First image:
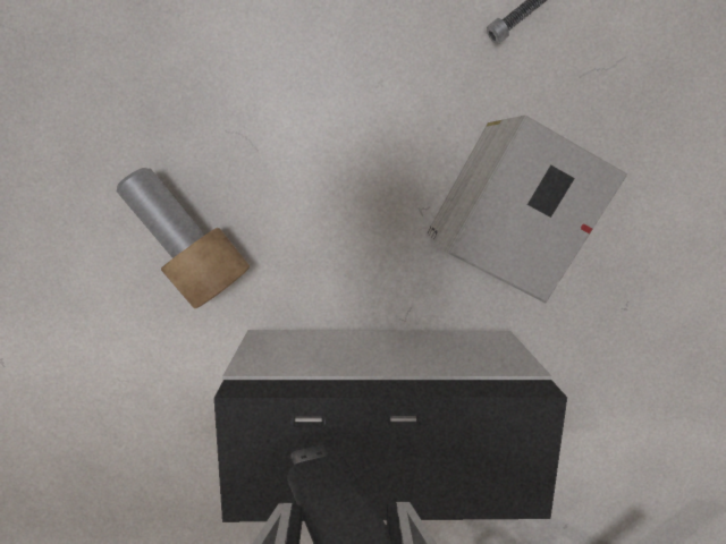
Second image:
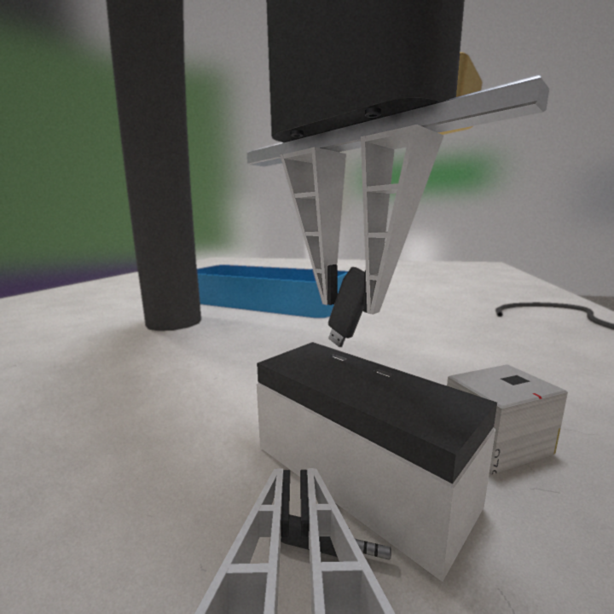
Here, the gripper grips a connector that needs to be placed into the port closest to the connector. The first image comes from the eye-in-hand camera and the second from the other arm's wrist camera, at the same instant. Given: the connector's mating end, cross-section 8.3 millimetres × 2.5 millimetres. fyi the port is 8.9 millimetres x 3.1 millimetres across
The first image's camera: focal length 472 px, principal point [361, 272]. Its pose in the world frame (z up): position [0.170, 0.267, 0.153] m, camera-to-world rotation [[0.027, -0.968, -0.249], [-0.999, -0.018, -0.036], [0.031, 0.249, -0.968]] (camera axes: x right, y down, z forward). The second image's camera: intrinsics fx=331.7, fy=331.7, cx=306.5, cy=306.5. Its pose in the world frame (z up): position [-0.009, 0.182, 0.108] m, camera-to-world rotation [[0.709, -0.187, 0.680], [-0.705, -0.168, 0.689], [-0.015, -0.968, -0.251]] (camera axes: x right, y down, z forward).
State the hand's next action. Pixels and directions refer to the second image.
Swing the connector's back end 17° left and 13° farther from the camera, pivoting on its tip. Shift the connector 2 mm right and 3 mm farther from the camera. Then push it straight in.

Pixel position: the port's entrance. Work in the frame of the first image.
[308, 421]

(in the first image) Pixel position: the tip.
[307, 452]

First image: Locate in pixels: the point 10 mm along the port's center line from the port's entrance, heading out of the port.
[304, 445]

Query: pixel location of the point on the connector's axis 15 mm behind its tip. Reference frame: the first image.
[327, 491]

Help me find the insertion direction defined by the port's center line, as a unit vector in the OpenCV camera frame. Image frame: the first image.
[-0.03, -0.25, 0.97]

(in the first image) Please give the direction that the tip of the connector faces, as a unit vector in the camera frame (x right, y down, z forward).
[-0.39, -0.21, 0.90]

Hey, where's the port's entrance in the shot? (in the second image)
[338, 357]

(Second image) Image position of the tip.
[335, 342]

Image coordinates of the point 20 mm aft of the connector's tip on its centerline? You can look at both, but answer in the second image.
[349, 305]

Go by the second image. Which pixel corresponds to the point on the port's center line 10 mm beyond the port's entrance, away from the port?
[338, 337]

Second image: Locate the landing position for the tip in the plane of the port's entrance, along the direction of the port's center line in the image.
[335, 359]

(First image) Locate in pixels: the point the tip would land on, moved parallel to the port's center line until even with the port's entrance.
[309, 432]
